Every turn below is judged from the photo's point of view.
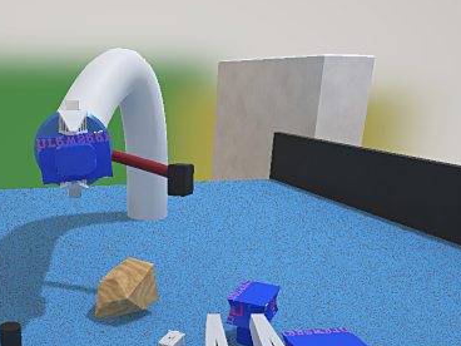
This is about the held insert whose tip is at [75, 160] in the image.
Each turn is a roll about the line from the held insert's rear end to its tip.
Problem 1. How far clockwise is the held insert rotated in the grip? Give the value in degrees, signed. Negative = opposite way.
-6
